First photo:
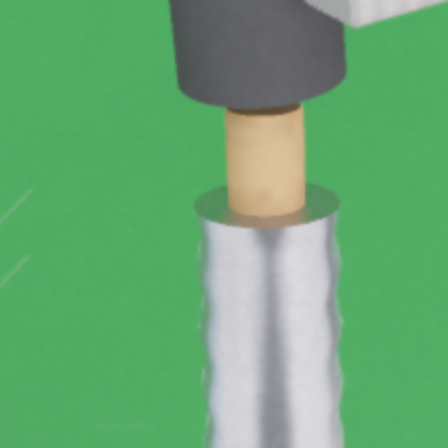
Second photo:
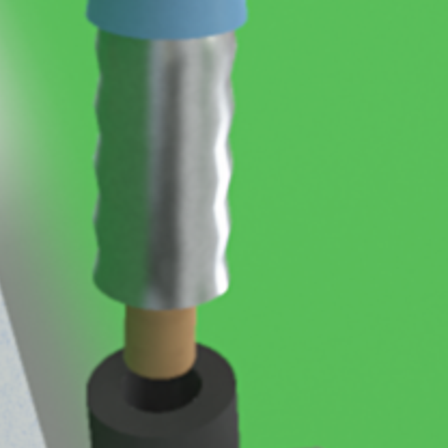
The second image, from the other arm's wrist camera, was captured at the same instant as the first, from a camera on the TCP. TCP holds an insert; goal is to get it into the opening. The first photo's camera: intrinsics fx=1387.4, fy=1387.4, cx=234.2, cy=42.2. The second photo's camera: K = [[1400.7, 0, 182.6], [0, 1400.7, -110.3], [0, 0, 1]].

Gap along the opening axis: 3 mm
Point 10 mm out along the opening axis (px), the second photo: (154, 299)
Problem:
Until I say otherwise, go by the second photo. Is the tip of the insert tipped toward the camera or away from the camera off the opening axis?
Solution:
Toward
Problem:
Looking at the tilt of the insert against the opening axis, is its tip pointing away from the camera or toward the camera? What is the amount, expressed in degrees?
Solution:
Toward, 6°
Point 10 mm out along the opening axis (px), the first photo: (270, 176)
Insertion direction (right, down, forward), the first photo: [-0.08, -0.94, -0.34]
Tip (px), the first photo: (263, 106)
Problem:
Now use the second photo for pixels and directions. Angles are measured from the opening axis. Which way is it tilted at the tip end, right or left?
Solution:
left
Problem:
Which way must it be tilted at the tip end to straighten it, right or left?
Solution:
right
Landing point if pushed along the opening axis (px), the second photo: (161, 384)
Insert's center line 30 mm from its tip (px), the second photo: (164, 73)
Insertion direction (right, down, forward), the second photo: [0.06, 0.95, 0.32]
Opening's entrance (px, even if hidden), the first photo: (262, 75)
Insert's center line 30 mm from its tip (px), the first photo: (272, 411)
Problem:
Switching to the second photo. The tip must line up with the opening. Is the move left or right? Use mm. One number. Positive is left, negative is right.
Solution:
0
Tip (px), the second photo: (159, 359)
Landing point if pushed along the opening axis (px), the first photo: (261, 75)
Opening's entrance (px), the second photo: (161, 385)
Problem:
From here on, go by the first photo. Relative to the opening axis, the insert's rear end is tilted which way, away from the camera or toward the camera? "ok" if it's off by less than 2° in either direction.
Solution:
Toward
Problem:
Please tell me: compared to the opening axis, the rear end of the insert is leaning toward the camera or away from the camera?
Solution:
Toward
